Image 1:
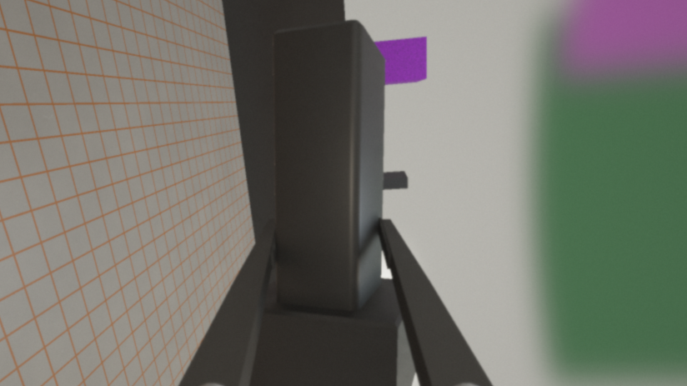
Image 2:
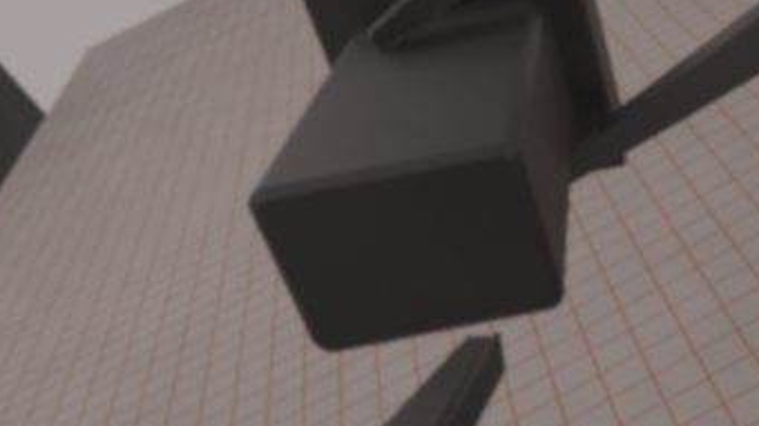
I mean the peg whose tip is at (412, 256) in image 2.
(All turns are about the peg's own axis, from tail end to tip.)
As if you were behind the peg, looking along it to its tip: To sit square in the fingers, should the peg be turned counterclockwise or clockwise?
Clockwise
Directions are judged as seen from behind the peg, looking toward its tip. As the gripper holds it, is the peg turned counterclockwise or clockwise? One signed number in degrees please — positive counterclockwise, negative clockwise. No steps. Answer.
19.5
